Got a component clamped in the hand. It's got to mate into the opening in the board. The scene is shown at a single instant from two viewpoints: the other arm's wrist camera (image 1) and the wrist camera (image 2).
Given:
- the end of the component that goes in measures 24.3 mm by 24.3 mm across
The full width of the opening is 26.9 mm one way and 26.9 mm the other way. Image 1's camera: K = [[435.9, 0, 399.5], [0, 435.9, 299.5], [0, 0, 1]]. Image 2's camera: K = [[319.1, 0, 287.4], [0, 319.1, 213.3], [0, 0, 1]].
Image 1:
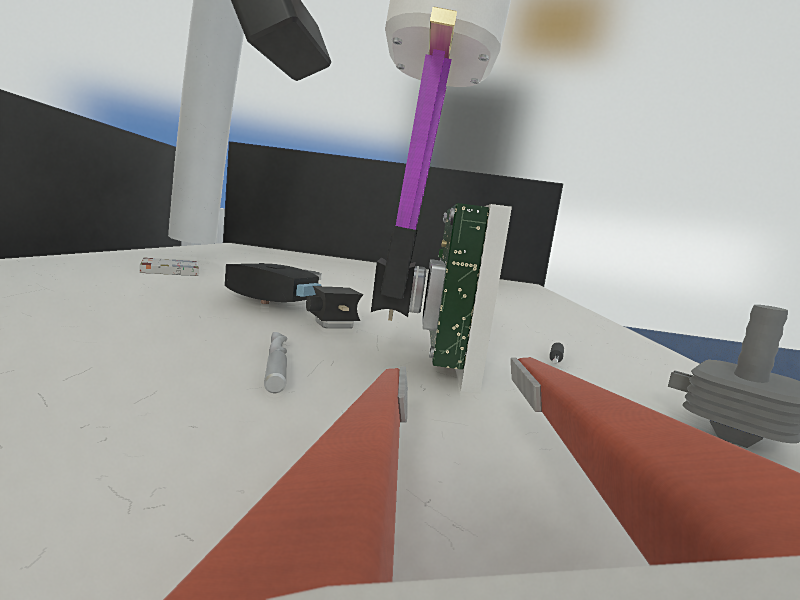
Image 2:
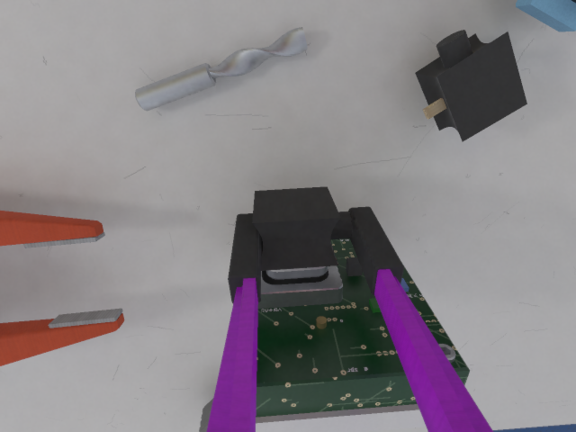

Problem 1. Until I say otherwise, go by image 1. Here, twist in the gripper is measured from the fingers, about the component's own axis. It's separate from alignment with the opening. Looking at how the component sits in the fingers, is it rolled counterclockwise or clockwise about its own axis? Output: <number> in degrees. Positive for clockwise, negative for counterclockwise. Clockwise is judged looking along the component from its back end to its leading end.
0.0
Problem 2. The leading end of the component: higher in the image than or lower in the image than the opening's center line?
higher
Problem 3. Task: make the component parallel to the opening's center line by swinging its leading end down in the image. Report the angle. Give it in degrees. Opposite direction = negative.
0.1
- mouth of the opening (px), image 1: (426, 292)
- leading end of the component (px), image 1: (423, 289)
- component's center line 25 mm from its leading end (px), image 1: (379, 284)
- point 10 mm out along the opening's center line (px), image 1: (408, 290)
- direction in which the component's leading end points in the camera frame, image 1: [0.99, 0.13, -0.02]
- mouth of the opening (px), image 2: (293, 262)
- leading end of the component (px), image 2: (295, 260)
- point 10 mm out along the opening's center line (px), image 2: (293, 242)
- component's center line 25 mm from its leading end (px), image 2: (293, 206)
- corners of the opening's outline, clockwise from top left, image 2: (262, 247), (320, 243), (331, 281), (261, 285)
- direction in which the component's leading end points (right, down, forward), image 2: [0.04, 0.88, 0.46]
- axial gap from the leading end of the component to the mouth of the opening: 2 mm
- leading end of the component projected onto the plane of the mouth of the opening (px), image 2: (295, 264)
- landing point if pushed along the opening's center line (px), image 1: (426, 290)
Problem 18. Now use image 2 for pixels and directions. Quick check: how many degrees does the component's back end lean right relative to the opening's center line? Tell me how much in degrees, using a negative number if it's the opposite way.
-0.3
